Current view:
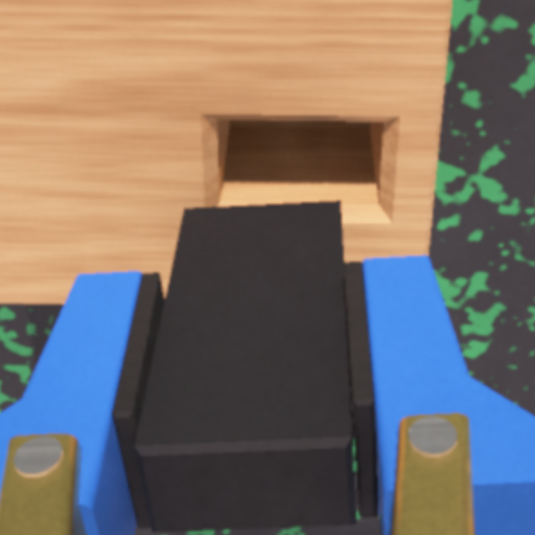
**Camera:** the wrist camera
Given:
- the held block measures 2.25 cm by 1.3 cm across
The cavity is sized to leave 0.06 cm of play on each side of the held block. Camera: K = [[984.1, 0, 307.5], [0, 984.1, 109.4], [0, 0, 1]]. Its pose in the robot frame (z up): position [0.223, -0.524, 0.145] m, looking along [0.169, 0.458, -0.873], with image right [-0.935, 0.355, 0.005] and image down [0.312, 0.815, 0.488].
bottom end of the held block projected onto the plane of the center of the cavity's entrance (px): (266, 227)
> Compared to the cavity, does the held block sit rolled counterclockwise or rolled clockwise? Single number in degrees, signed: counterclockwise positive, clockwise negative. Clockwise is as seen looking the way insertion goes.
+5
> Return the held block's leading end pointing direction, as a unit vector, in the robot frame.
[0.00, 0.02, -1.00]
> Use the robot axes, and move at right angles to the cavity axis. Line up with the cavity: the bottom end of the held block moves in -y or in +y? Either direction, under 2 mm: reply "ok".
-y
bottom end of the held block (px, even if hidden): (266, 238)
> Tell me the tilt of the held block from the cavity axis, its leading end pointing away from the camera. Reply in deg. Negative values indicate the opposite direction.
+1
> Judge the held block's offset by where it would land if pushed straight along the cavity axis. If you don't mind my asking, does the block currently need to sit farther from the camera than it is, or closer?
closer
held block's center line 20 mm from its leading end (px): (259, 330)
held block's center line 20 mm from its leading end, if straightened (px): (261, 332)
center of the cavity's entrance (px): (299, 170)
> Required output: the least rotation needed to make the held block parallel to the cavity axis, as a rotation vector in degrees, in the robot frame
[-1, 0, 0]
